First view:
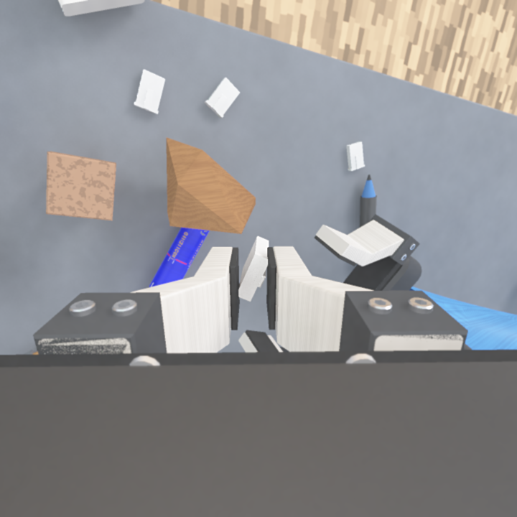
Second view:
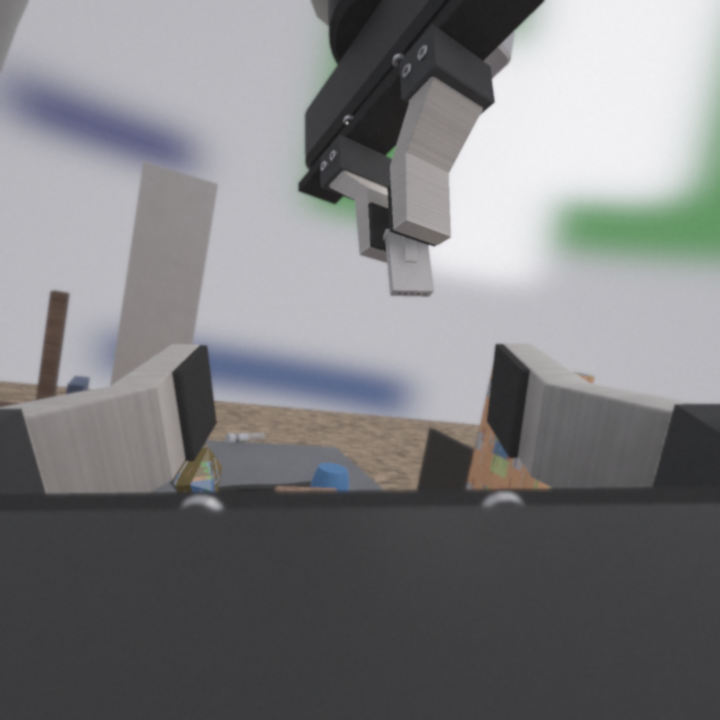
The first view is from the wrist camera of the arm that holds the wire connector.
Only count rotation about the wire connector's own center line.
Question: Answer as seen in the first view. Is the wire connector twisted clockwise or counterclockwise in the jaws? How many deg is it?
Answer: clockwise, 23°
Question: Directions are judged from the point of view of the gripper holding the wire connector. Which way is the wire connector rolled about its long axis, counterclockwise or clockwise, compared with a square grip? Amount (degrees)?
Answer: clockwise, 23°
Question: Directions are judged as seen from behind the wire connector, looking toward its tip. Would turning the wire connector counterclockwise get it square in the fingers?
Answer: yes
